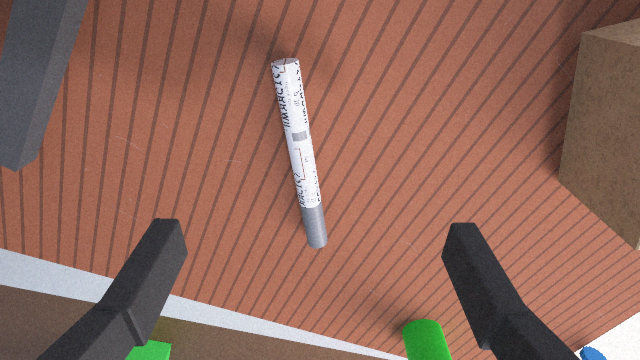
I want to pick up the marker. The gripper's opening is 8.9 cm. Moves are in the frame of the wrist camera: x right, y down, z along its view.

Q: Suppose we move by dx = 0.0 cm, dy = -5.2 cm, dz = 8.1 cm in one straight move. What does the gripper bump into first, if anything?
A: Nothing

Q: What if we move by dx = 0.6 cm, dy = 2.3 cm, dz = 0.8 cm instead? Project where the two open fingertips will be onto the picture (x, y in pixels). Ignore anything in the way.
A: [208, 296] and [452, 298]

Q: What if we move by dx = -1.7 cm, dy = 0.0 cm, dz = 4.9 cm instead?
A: [191, 219] and [373, 221]
